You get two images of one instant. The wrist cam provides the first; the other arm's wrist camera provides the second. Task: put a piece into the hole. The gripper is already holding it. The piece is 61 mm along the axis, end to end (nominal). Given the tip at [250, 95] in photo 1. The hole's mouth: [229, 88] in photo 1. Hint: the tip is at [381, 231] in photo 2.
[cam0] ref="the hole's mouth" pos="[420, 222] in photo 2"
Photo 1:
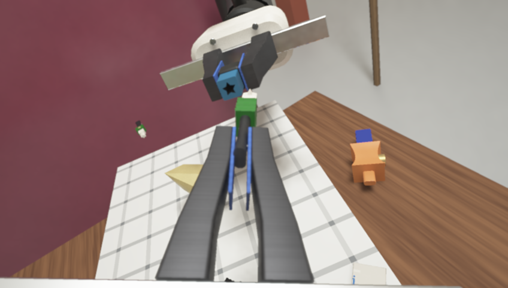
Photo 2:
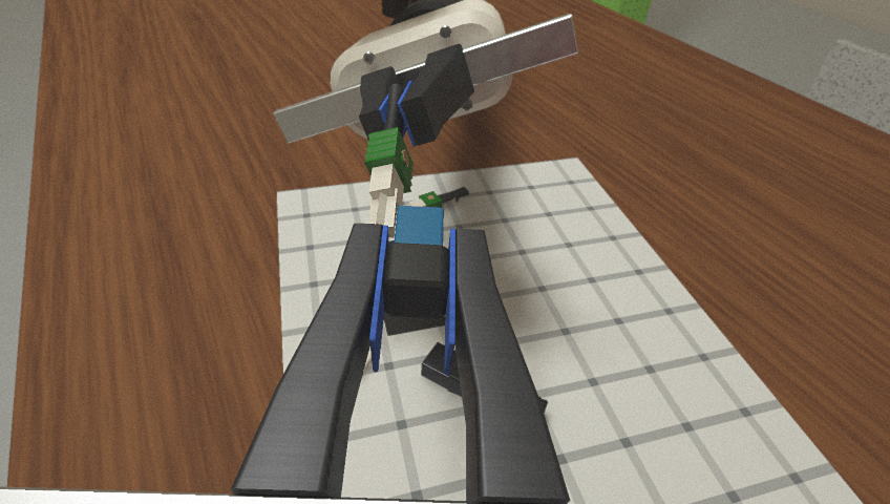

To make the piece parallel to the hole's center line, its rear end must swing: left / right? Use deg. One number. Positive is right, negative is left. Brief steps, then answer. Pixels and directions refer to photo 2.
Tip at [381, 231]
50 mm back along its center line: [395, 116]
If it were straight, that would be at [395, 116]
The difference has a component of 0.0 px right
At about 3.07 px/mm, that's 0.0 / 3.07 = 0.0 mm
Its rear end leans asin(0.0 / 50) = 0° that way
Final answer: 0
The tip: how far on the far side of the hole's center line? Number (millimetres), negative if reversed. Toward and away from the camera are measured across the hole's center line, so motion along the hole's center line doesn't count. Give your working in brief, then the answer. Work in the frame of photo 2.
Photo 2: tip at [381, 231], hole at [420, 222]
Photo 1: tip at [250, 95], hole at [229, 88]
Let g be the gap along the axis, d the offset away from photo 2's camera, and s the offset to the right in photo 2
s ≈ -9.7 mm
In photo 2 it looks -3.1 mm out along the axis: 0.75 g - 0.66 d - 0.03 s = -3.1
In photo 1 it looks -0.6 mm out along the axis: 0.39 g + 0.68 d + 0.63 s = -0.6
Solving: g = 1.7 mm, d = 7.1 mm
Final answer: 7.1
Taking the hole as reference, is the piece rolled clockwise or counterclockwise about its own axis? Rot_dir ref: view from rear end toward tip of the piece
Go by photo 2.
clockwise
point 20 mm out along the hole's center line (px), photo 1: [224, 103]
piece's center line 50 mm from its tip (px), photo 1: [242, 142]
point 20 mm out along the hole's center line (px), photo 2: [423, 169]
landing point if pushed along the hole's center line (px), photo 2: [381, 236]
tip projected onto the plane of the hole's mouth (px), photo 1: [250, 93]
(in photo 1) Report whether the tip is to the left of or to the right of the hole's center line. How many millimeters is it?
right, 12.0 mm
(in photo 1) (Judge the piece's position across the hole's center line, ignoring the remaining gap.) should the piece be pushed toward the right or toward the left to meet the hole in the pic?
toward the left
